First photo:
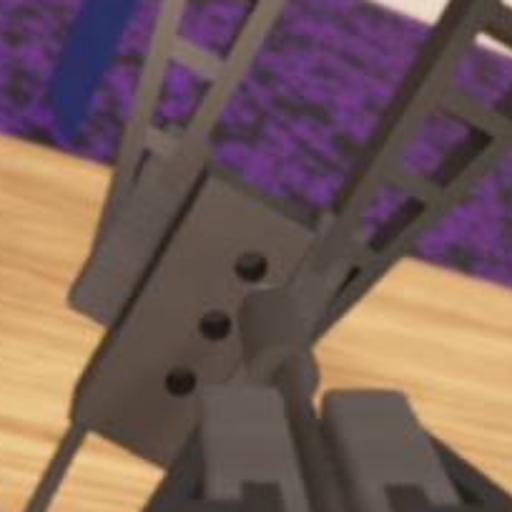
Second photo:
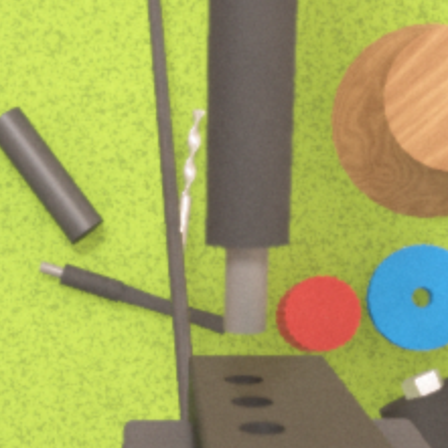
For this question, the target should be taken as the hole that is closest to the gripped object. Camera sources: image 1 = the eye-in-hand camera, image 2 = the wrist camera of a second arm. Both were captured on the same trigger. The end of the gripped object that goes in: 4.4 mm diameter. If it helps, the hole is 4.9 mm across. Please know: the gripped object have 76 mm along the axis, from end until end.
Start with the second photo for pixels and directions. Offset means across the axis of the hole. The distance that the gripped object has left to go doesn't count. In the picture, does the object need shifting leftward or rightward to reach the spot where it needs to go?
It needs shifting rightward.
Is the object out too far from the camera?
Yes
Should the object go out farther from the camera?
No
